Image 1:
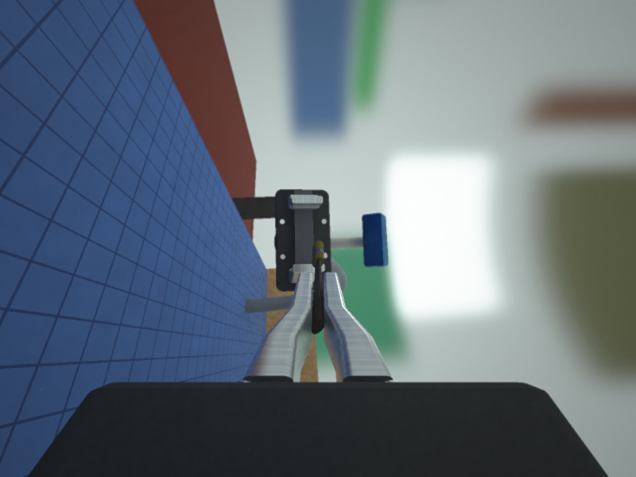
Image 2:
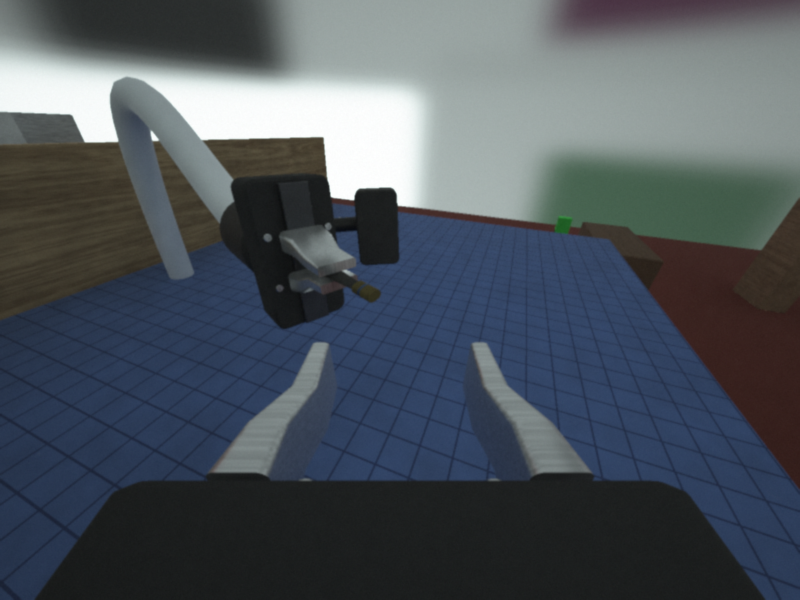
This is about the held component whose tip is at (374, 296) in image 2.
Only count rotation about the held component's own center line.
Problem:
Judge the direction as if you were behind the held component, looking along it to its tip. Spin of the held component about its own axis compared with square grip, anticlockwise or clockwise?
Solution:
clockwise
